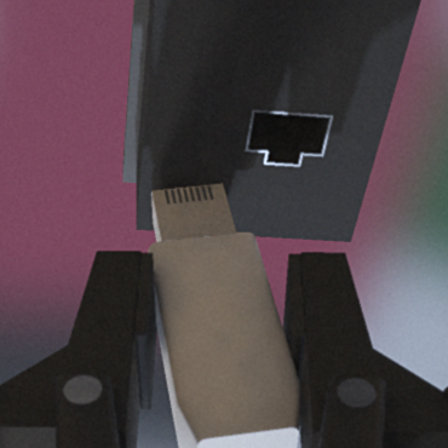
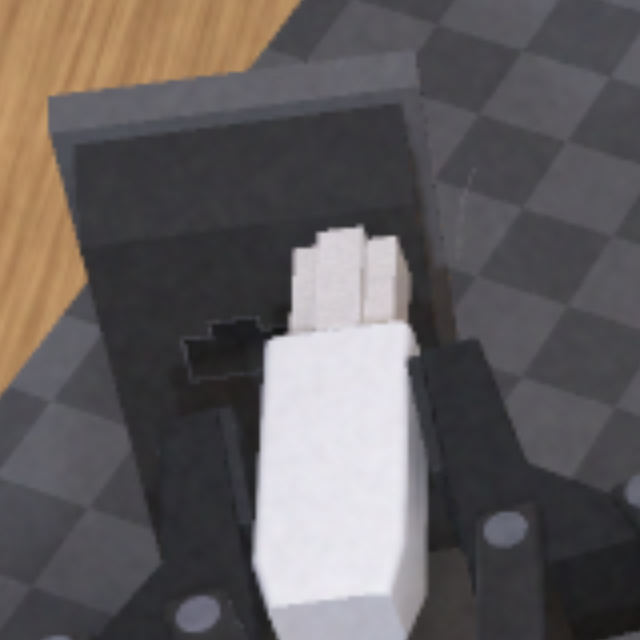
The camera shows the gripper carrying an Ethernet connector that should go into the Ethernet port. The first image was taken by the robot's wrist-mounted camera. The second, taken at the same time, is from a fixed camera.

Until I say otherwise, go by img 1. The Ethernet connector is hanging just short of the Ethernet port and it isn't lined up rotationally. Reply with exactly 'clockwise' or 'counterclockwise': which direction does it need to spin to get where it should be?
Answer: clockwise

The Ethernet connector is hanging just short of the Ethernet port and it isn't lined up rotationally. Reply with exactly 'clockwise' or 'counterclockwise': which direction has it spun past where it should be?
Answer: counterclockwise

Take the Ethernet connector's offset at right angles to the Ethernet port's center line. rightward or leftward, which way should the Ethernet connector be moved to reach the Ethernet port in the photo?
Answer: rightward

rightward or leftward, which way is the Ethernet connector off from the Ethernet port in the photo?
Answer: leftward

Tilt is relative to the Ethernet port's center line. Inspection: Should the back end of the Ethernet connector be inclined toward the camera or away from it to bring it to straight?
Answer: The back end should be inclined 2° toward the camera.

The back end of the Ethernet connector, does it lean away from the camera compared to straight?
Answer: Yes

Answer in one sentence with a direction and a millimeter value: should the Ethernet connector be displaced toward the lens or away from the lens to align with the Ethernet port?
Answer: It should be displaced 10.1 mm toward the lens.

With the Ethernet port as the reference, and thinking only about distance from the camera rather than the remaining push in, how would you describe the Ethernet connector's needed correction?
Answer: Closer to the camera

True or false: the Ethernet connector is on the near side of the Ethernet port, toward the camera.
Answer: False

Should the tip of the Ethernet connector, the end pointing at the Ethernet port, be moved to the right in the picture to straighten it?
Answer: Yes
